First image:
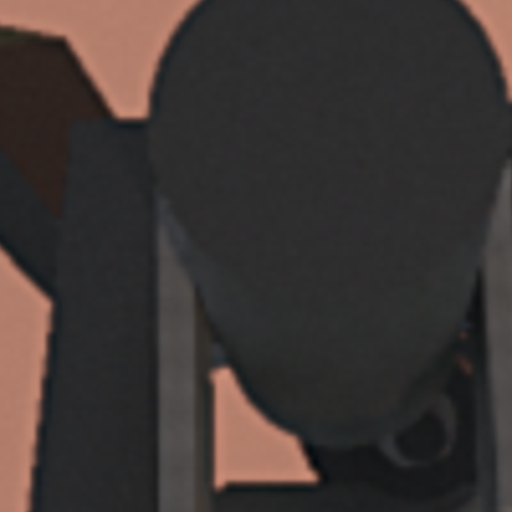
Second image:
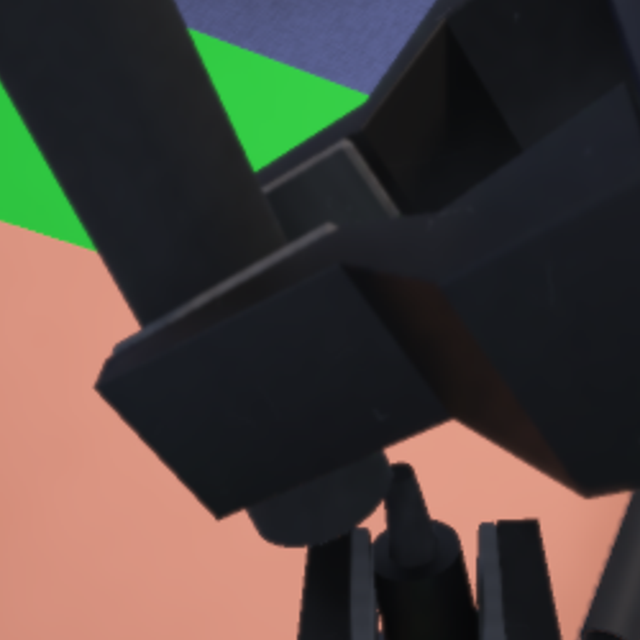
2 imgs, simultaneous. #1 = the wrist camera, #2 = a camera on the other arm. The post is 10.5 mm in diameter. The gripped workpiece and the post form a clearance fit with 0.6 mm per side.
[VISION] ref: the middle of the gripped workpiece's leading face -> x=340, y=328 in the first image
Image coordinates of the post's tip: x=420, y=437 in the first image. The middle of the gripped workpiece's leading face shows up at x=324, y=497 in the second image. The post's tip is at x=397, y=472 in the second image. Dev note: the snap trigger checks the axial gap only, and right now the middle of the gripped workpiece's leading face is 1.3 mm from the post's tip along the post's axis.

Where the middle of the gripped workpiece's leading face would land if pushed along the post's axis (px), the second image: x=327, y=508
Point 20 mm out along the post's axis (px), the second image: x=358, y=290
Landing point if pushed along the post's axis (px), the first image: x=340, y=328
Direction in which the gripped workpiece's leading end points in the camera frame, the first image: [0.01, 0.29, 0.96]
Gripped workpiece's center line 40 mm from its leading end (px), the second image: x=118, y=99
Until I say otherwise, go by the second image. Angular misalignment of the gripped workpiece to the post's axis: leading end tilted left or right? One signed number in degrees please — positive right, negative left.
10
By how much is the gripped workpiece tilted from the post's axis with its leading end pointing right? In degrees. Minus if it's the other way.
10
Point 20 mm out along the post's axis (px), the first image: x=434, y=468
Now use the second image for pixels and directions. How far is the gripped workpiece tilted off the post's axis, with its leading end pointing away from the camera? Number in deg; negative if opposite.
-2
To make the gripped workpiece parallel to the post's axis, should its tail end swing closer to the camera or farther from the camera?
Closer
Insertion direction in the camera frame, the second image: [0.14, 0.79, 0.59]
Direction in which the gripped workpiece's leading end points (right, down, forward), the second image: [0.32, 0.76, 0.57]
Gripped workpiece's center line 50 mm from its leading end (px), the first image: x=329, y=131
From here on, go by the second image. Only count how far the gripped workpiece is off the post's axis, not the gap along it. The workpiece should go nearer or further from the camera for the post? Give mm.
Further, 3 mm.
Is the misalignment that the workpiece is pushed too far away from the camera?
No
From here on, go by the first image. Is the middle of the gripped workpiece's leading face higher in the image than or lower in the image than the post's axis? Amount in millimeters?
Higher, 6 mm
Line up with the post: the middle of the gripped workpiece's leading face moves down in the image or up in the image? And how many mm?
Down, 6 mm
